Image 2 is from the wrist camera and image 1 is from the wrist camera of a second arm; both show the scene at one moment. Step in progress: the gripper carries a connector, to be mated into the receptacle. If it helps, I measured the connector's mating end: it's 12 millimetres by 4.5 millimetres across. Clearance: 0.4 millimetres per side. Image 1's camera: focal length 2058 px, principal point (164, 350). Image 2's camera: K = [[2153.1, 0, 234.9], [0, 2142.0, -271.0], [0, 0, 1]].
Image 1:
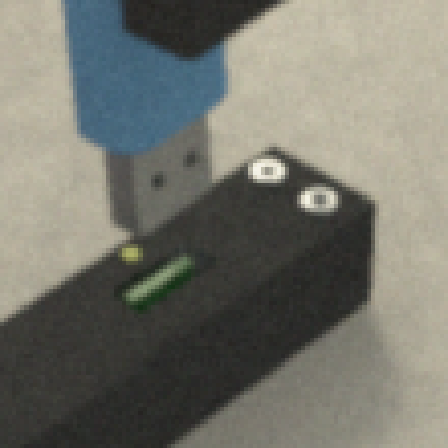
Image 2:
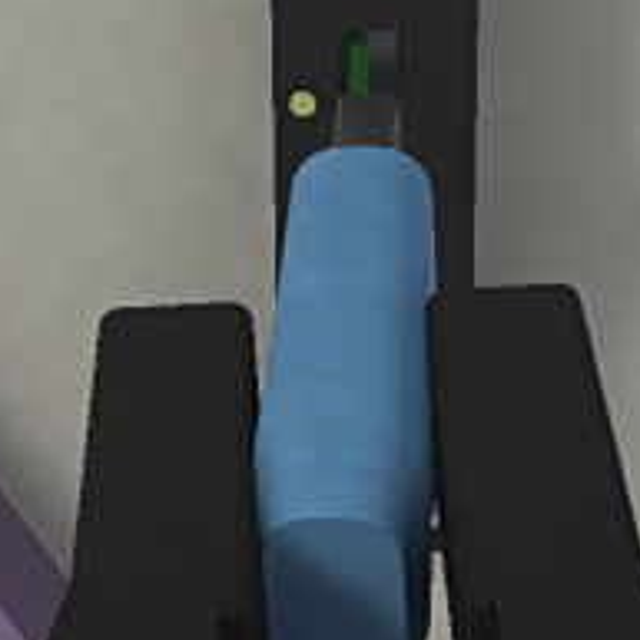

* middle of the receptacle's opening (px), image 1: (164, 276)
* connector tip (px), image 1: (162, 207)
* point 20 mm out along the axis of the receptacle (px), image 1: (160, 131)
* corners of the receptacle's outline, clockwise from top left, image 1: (107, 293), (187, 240), (220, 260), (140, 314)
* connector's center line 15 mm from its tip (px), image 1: (151, 89)
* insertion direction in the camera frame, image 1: [0.02, 0.74, 0.67]
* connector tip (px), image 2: (372, 163)
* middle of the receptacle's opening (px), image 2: (370, 102)
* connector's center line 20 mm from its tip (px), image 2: (360, 318)
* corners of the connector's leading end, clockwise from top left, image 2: (338, 93), (399, 92), (406, 231), (347, 231)
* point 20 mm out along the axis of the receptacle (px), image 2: (380, 241)
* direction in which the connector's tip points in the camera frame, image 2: [0.10, -0.33, 0.94]
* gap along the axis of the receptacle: 9.7 mm
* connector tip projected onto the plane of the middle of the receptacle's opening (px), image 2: (368, 99)
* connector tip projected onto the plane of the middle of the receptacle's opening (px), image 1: (165, 275)

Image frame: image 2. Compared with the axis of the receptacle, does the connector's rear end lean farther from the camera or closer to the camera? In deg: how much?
1° closer

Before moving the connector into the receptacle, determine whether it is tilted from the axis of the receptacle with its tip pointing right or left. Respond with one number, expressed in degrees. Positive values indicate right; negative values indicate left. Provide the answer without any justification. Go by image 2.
+4

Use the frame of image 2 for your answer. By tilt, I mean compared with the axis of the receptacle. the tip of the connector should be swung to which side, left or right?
left

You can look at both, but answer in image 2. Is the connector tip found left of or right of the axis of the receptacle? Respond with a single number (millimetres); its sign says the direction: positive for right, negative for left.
-0.2

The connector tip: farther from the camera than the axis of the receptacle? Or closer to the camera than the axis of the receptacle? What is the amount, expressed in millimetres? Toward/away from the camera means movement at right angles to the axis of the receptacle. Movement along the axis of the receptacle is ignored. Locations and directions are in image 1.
0.3 mm farther

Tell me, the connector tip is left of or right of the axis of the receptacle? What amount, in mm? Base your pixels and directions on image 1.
0.0 mm
